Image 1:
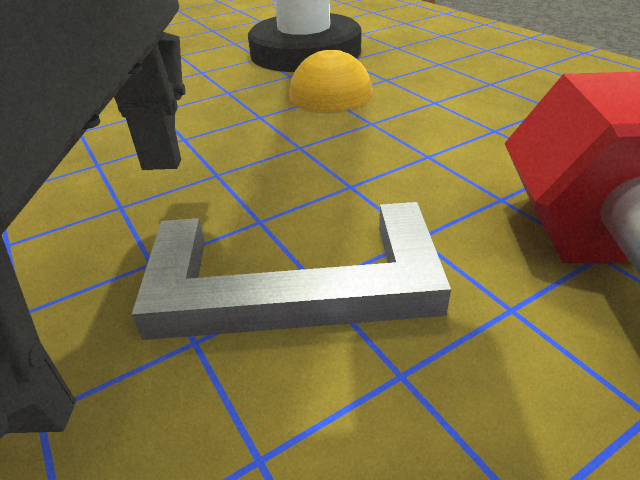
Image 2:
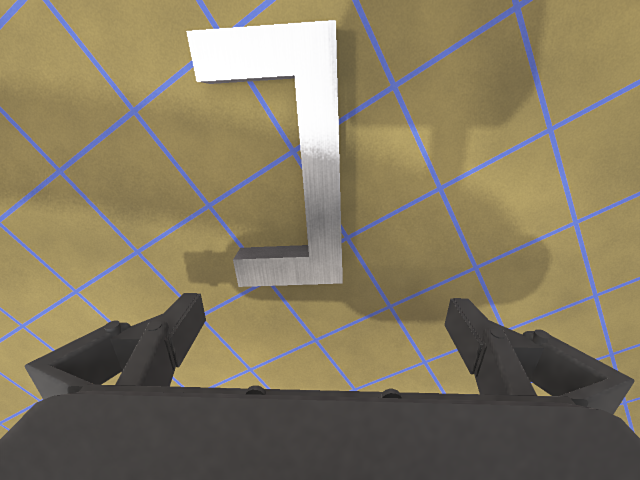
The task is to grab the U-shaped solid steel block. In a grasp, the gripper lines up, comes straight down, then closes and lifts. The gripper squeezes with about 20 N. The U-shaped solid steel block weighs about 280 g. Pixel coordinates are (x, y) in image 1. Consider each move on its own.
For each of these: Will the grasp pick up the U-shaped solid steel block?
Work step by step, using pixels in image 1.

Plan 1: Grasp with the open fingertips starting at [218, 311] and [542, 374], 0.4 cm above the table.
Way in: a finger hits the U-shaped solid steel block at [202, 308].
Answer: No

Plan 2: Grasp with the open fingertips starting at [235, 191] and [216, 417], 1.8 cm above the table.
Way in: clear.
Between the pads: nothing. They close 0.5 cm short of it.
Answer: No

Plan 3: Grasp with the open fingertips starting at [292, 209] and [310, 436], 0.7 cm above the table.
Way in: clear.
The fingers overlap it by 0.6 cm from their tips.
Width at the pads: 1.5 cm
Once gripped, the pads press on it head-on.
Weight: about 280 g
Center of mass: [292, 278], 1.1 cm horizontally from the middle of where it's gripped
The pads can hold that.
Answer: Yes
